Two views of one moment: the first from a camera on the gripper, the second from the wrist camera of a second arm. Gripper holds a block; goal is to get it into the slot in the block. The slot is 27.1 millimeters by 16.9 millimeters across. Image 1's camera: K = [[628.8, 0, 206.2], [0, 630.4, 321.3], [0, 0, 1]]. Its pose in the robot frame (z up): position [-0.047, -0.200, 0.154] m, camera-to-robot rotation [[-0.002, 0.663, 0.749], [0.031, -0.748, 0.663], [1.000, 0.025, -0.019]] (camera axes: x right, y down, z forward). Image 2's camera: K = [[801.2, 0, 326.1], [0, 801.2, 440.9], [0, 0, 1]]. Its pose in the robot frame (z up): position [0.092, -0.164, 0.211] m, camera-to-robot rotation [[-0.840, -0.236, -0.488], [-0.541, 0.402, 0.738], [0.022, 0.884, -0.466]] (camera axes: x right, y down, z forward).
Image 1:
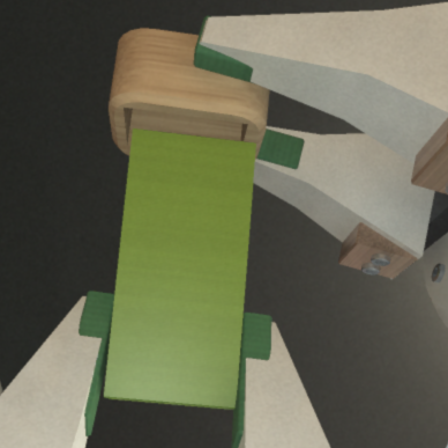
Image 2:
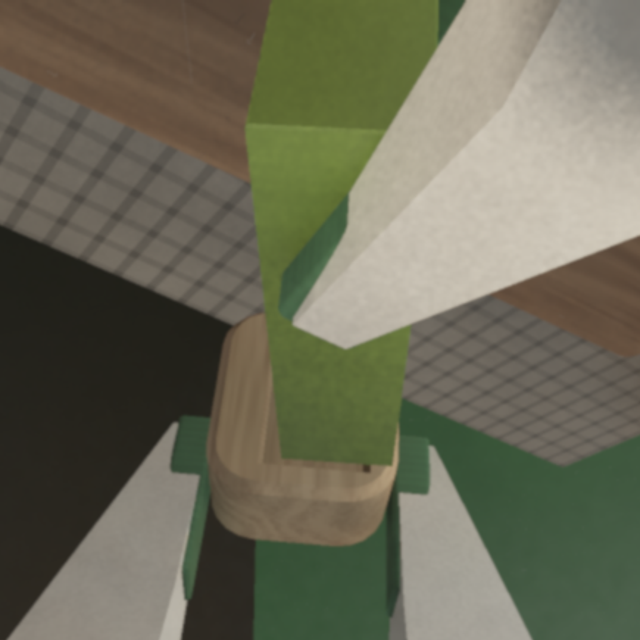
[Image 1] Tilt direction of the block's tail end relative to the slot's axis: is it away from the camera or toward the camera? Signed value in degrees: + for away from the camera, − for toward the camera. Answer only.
4
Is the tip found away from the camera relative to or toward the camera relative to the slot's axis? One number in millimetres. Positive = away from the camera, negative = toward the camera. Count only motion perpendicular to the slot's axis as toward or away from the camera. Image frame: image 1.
-3.4
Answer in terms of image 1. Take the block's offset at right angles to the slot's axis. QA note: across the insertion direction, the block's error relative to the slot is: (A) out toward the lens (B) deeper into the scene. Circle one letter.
A
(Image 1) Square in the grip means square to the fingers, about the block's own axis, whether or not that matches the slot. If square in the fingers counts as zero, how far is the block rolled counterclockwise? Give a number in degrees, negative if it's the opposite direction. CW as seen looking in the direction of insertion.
-1
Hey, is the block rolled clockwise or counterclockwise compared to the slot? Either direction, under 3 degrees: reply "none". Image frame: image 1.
none
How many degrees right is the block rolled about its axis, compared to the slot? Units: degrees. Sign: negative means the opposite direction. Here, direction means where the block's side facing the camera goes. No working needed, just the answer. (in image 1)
1
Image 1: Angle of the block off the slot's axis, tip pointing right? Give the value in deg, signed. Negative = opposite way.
-2
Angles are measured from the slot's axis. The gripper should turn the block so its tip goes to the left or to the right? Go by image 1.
So the tip goes to the right.
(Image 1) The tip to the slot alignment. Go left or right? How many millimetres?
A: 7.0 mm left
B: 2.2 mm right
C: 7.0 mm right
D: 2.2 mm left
D
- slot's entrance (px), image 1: [184, 135]
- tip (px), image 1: [192, 150]
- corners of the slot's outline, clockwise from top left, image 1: [123, 107], [248, 124], [238, 160], [127, 145]
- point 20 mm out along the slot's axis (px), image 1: [174, 216]
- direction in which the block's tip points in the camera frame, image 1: [0.09, -0.99, 0.15]
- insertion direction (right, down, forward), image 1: [0.11, -0.97, 0.22]
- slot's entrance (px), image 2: [319, 394]
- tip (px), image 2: [343, 388]
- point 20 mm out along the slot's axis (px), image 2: [329, 309]
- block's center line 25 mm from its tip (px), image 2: [345, 272]
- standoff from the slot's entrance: 5.2 mm
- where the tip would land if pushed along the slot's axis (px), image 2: [340, 407]
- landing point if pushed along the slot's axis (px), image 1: [195, 129]
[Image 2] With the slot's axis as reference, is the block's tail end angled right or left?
left
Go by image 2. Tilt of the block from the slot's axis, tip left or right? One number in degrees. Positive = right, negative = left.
4
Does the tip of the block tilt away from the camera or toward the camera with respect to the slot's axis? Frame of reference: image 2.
away
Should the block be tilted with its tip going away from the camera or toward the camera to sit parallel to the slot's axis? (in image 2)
toward
